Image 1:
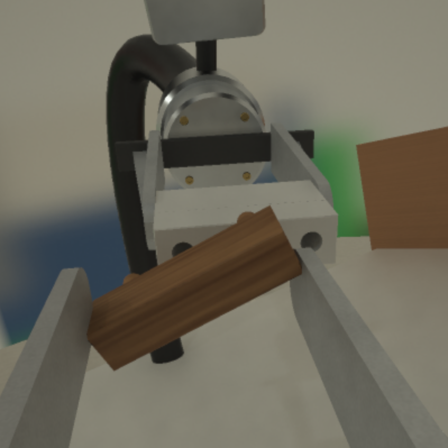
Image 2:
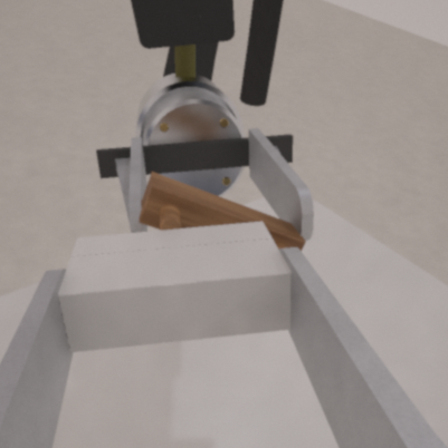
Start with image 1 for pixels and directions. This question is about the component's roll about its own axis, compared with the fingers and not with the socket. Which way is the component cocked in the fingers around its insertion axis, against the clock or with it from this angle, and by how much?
Against the clock, 25°
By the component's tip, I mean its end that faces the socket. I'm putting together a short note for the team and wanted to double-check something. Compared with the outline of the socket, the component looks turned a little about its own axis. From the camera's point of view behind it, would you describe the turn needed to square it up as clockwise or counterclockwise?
Clockwise
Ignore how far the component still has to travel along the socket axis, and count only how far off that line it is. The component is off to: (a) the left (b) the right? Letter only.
a
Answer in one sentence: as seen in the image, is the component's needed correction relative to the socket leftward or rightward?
Its needed correction is rightward.
